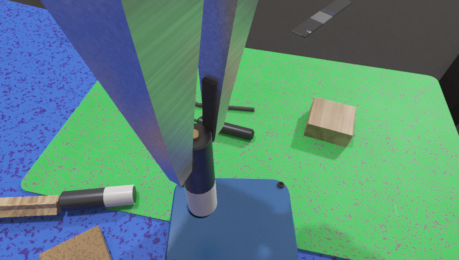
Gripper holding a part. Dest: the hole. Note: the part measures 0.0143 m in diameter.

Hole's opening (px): (200, 205)
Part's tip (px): (202, 203)
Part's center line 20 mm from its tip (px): (199, 180)
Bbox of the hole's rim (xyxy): [187, 193, 213, 217]
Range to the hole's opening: 19.3 cm
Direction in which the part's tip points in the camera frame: [0.00, 0.69, 0.73]
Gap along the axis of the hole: 3.44 cm
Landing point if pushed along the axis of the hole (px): (204, 230)
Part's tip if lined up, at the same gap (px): (197, 175)

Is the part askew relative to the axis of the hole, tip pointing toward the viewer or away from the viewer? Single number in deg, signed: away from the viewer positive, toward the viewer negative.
-4

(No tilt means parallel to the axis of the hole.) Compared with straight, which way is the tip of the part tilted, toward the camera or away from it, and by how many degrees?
Toward the camera, 4°

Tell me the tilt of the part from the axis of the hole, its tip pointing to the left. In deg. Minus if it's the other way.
-2

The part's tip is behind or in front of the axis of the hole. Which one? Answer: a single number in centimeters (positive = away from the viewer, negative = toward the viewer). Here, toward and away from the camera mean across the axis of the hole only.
-1.65
